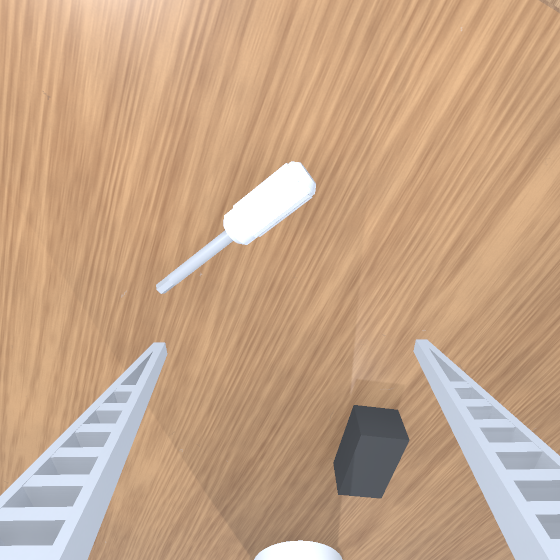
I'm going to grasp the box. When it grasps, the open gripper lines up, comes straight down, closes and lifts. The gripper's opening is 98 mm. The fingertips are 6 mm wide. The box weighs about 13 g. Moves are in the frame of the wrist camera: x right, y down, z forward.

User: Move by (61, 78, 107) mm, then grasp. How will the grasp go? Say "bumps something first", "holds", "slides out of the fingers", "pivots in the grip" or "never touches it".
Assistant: holds

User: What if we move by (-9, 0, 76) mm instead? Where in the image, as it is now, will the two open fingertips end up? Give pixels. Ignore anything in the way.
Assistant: (191, 324) and (352, 322)

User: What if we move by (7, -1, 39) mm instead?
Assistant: (205, 331) and (399, 329)
